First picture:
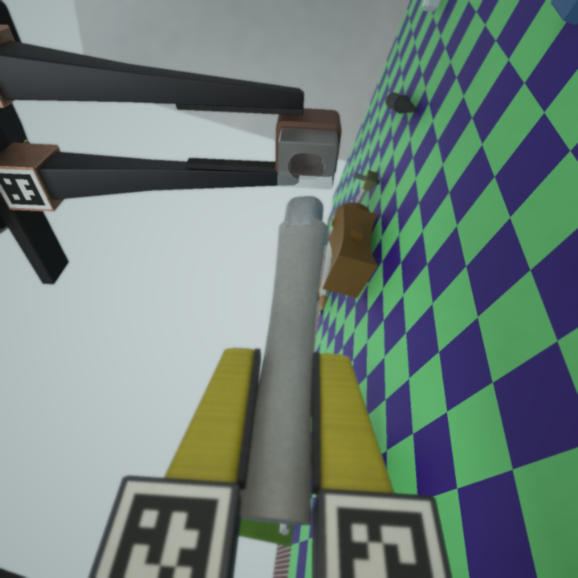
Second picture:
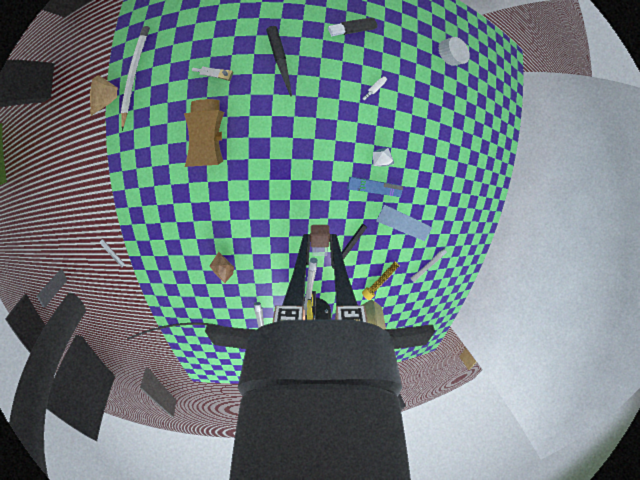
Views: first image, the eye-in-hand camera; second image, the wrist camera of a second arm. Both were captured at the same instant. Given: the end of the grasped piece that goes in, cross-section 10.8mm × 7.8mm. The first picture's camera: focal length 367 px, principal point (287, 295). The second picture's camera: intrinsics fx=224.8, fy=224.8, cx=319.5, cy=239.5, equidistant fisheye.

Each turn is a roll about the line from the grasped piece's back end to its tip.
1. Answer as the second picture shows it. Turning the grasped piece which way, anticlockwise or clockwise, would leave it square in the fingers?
Anticlockwise
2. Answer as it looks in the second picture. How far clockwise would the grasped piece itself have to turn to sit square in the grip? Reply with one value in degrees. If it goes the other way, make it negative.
-12
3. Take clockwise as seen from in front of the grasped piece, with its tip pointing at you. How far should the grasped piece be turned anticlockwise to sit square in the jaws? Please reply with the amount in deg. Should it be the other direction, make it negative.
12
